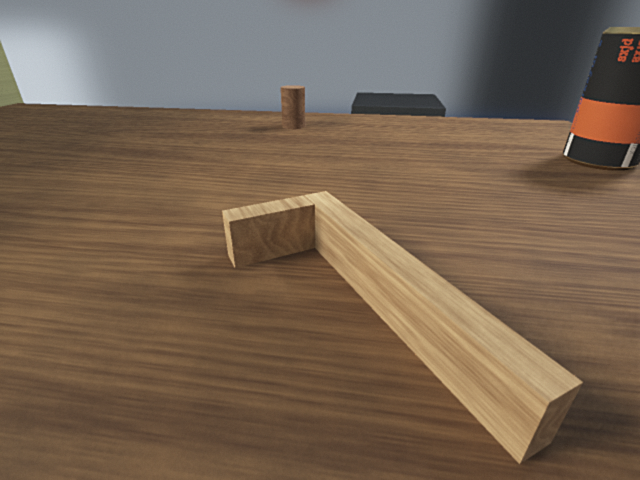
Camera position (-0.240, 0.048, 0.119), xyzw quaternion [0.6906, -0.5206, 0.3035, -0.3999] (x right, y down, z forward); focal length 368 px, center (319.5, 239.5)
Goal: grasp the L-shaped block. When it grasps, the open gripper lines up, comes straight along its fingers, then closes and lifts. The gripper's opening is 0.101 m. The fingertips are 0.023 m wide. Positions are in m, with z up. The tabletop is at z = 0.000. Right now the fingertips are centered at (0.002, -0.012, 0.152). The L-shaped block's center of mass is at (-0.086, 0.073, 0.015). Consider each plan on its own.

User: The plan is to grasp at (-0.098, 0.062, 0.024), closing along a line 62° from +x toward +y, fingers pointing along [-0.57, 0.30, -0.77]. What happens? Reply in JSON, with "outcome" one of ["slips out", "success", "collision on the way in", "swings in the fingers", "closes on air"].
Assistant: {"outcome": "collision on the way in"}

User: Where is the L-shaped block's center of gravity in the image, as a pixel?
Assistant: (356, 267)

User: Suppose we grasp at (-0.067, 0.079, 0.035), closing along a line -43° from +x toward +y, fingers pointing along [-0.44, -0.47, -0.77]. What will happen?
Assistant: It's held firmly, and lifts cleanly.

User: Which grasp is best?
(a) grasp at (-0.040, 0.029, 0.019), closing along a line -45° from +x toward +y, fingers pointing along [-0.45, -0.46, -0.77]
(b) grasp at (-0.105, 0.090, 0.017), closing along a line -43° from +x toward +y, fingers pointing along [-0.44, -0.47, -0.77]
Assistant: (b)
